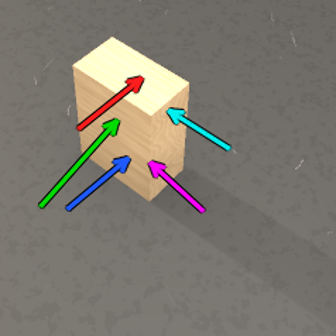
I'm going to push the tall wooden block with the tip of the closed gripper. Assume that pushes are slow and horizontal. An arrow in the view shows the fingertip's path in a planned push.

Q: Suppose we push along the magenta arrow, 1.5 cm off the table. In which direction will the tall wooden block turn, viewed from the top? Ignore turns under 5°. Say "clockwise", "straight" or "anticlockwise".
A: straight
